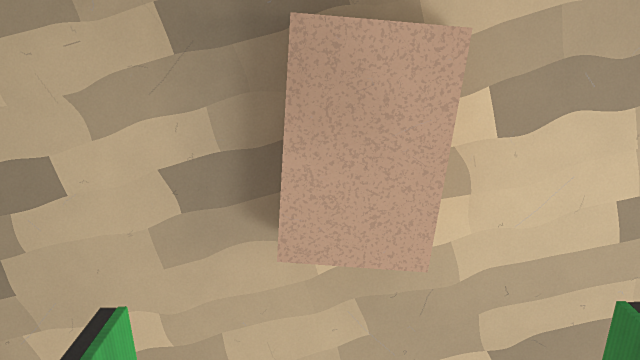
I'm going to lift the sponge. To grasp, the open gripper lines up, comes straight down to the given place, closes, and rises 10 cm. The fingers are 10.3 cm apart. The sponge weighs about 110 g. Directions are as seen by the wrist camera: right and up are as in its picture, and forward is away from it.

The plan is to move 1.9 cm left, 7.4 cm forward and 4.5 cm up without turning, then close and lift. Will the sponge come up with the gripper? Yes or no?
No

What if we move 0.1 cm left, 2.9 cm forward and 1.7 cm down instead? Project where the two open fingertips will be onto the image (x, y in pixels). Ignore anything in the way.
(172, 359) and (536, 356)

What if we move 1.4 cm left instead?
(71, 336) and (544, 331)
